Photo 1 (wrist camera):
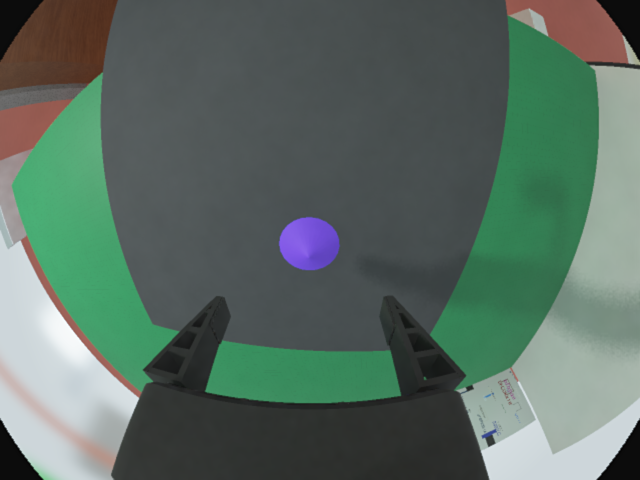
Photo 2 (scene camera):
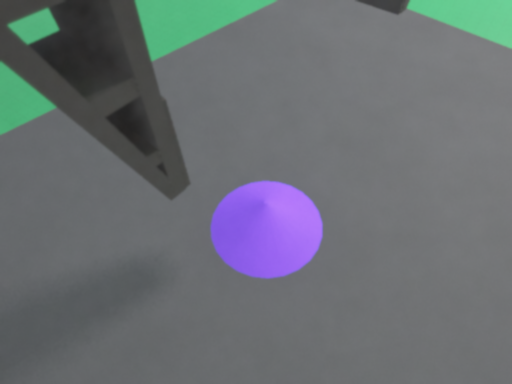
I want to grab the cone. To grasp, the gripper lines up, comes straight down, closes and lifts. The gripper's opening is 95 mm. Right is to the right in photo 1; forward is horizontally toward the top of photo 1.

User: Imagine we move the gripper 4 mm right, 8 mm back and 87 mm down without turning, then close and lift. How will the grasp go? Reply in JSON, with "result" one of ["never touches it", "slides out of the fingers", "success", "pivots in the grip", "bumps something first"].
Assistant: {"result": "slides out of the fingers"}

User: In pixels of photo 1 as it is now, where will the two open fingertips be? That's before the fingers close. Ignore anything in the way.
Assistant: (262, 249) and (362, 247)

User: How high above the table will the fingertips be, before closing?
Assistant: 10 mm

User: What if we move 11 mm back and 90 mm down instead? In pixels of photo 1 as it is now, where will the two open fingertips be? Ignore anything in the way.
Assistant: (259, 250) and (357, 249)

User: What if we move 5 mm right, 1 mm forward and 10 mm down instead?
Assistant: (238, 294) and (384, 293)

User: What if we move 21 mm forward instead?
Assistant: (219, 279) and (387, 278)

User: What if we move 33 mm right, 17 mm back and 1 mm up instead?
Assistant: (281, 329) and (422, 321)
